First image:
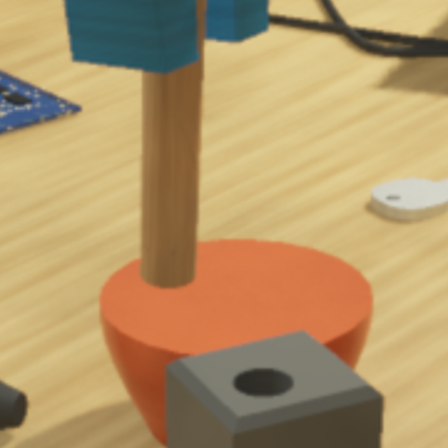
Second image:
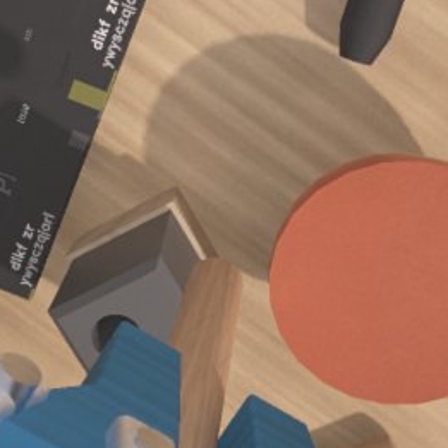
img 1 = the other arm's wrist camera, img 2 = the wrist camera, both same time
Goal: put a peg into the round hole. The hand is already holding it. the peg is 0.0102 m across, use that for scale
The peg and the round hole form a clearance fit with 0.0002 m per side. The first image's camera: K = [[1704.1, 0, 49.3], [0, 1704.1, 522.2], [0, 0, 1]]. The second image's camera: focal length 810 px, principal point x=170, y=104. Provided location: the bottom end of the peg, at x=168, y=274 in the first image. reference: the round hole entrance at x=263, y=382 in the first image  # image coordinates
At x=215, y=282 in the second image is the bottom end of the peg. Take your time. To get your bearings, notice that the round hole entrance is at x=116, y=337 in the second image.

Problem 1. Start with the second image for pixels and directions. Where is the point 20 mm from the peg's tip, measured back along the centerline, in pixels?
x=202, y=340
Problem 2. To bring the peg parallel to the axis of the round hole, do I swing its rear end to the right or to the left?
Right
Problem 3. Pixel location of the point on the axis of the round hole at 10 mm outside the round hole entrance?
x=108, y=363
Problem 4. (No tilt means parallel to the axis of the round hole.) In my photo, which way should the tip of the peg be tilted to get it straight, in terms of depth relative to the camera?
Away from the camera
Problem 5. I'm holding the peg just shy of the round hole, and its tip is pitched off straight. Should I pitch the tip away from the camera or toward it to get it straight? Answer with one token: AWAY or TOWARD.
AWAY
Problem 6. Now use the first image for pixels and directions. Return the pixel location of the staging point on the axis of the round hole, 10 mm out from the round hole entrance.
x=263, y=329
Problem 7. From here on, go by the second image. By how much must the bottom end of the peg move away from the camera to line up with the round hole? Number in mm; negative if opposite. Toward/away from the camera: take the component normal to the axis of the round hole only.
21
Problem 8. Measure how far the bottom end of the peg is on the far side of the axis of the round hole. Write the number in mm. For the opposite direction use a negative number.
-21
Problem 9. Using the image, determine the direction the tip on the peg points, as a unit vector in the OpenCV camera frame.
[0.16, -0.26, 0.95]
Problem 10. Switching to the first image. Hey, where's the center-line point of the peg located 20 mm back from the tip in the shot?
x=170, y=172
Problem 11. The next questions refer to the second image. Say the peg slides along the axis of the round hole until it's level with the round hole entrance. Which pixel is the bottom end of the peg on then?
x=217, y=259
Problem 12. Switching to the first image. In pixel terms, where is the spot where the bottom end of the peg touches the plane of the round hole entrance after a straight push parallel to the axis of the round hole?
x=169, y=327
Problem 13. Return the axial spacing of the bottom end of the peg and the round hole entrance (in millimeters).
11 mm
